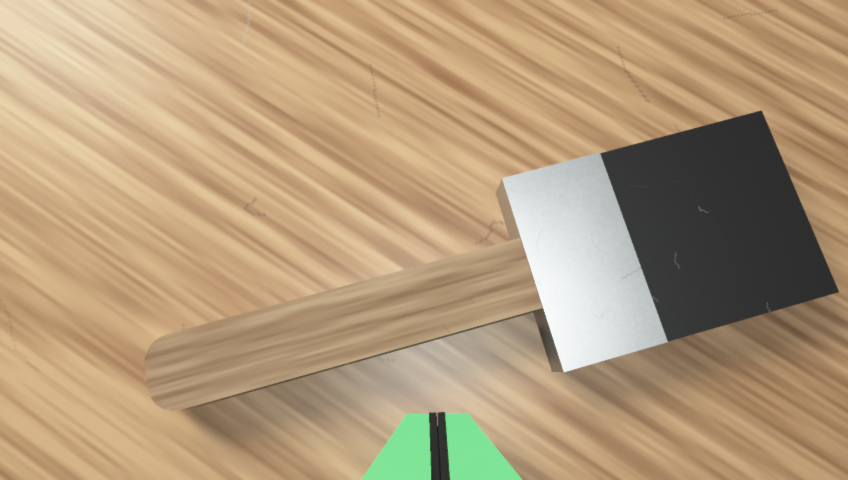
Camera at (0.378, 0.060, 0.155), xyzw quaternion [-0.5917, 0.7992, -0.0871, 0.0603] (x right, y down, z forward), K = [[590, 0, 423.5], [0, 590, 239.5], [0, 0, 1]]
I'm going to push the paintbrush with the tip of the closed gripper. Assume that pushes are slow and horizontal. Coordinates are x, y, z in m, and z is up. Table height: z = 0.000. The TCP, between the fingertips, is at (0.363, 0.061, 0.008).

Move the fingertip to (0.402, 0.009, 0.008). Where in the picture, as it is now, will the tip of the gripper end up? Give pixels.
(583, 214)

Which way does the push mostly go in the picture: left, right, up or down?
up

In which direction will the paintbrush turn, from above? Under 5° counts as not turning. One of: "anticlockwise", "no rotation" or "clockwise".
no rotation

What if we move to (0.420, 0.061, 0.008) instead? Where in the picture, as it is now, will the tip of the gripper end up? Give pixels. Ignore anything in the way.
(371, 206)

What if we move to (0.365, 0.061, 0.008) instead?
(435, 421)
